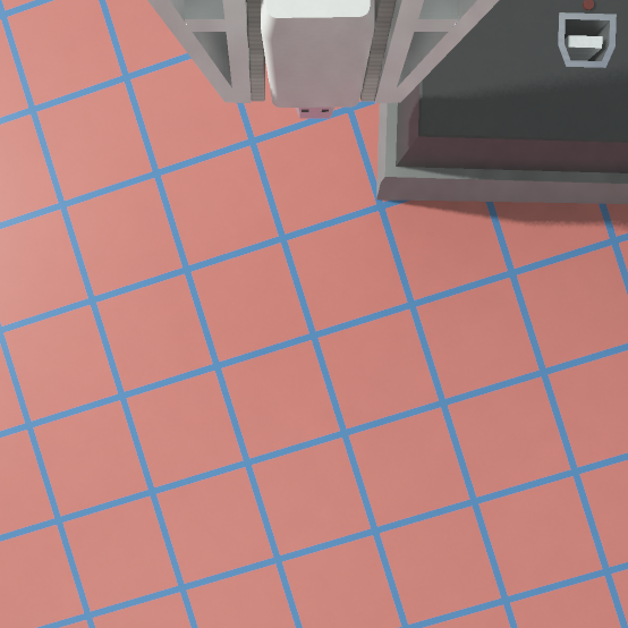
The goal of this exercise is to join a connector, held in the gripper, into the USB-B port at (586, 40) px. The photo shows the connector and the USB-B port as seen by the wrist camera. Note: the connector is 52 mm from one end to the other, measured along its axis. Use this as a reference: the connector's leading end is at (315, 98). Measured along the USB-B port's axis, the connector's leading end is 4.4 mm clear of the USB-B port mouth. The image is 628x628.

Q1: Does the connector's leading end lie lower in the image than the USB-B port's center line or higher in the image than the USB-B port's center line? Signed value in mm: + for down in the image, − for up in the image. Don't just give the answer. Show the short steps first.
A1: Tip at (315, 98), USB-B port at (586, 40)
Gap along the axis ≈ 4.4 mm
Pushed straight in, it lands at (314, 104)
Its miss has a component of 64.4 px down in the image
Scale that way ≈ 5.34 px/mm
Offset = 64.4 / 5.34 = 12.1 mm
=> 12.1
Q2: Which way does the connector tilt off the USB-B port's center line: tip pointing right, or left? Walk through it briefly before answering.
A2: Tip at (315, 98)
30 mm back along its center line: (316, 43)
If it were straight, that would be at (324, 47)
The difference has a component of 7.7 px left
At about 6.67 px/mm, that's 7.7 / 6.67 = 1.2 mm
Its rear end leans asin(1.2 / 30) = 2° that way, so its tip points right
=> Right
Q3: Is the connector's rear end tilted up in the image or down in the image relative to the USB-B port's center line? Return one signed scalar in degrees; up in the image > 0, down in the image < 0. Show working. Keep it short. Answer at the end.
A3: Tip at (315, 98)
30 mm back along its center line: (316, 43)
If it were straight, that would be at (324, 47)
The difference has a component of 3.5 px up in the image
At about 6.7 px/mm, that's 3.5 / 6.7 = 0.5 mm
Its rear end leans asin(0.5 / 30) = 1° that way, so its tip points down in the image
=> 1
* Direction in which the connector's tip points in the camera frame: [0.04, 0.00, 1.00]
